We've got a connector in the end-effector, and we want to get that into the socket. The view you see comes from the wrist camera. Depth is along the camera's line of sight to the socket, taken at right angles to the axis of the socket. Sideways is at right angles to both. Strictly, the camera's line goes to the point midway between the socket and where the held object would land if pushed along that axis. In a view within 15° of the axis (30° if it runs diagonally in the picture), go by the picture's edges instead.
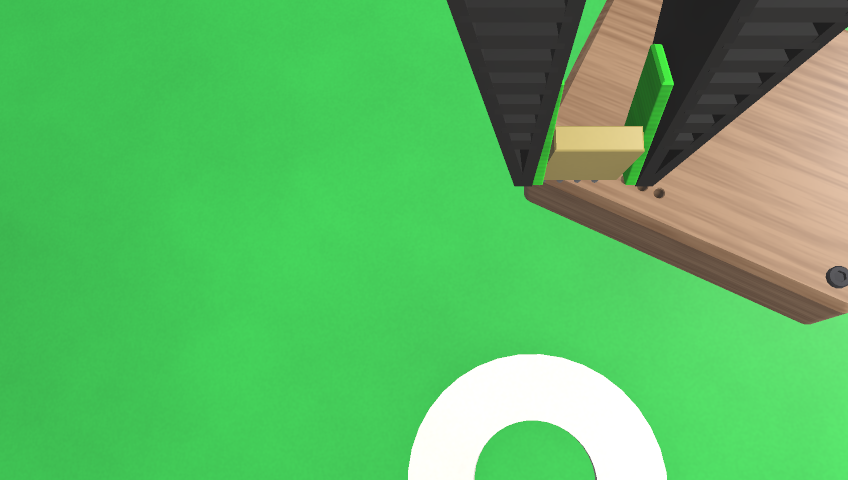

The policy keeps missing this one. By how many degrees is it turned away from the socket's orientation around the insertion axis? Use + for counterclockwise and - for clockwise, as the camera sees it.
27.4°

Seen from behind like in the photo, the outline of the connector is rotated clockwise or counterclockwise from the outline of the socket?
counterclockwise

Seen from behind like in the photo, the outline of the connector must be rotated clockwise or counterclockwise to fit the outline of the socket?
clockwise

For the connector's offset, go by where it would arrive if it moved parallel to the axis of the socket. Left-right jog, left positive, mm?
-12 mm

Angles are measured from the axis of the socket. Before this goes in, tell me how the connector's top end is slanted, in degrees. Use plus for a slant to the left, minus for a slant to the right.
-8.4°

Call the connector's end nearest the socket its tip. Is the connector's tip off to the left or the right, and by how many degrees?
The left, 8.4°

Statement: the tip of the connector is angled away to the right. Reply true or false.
false
